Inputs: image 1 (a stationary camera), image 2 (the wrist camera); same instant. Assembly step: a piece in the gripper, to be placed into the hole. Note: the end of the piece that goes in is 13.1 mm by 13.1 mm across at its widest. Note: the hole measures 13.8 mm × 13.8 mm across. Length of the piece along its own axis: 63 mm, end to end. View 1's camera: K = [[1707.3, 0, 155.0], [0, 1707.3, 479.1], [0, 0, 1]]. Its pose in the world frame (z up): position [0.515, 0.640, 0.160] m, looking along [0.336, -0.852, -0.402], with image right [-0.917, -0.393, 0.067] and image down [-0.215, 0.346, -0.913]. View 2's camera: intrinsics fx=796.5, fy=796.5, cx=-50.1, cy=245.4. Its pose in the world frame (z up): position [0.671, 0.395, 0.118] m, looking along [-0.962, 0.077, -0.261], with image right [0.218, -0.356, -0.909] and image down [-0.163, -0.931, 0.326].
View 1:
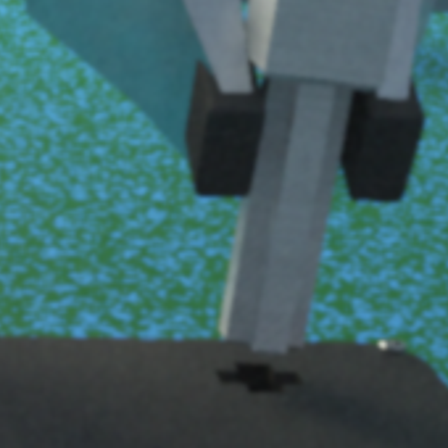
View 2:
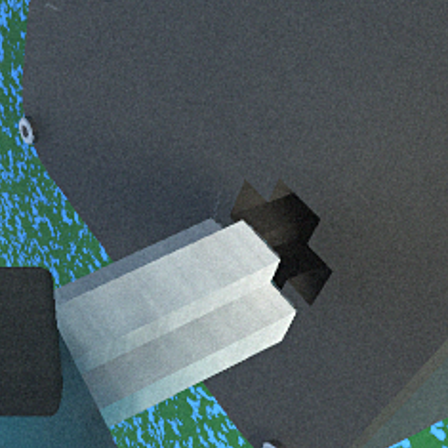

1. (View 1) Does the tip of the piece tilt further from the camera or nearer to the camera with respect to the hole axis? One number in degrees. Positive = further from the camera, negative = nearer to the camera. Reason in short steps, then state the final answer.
If it were straight, the piece would be seen about 71° from end-on
It's seen about 73° from end-on
Its tail end leans 73 - 71 = 2° further from the camera, so its tip points nearer to the camera
So: -2

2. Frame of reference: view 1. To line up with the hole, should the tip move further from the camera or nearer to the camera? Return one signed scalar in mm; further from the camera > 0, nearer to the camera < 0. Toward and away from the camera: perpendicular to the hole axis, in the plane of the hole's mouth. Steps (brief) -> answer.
View 1: tip at (259, 343), hole at (259, 377)
View 2: tip at (253, 274), hole at (277, 241)
Let g be the gap along the axis, d the offset away from view 1's camera, and s the offset to the right in view 1
s ≈ -0.5 mm
In view 1 it looks 5.6 mm out along the axis: 0.94 g + 0.34 d = 5.6
In view 2 it looks 2.2 mm across the axis (down is positive): 0.97 d + 0.24 s = 2.2
Solving: g = 5.1 mm, d = 2.4 mm
So: -2.4

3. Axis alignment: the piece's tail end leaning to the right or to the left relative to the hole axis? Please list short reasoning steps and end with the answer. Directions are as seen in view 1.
Tip at (259, 343)
50 mm back along its center line: (316, 33)
If it were straight, that would be at (290, 31)
The difference has a component of 26.2 px to the right
At about 6.58 px/mm, that's 26.2 / 6.58 = 4.0 mm
Its tail end leans asin(4.0 / 50) = 5° that way, so its tip points to the left
So: right
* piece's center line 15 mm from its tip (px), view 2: (129, 334)
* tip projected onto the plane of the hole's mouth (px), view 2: (292, 258)
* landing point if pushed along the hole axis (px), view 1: (257, 372)
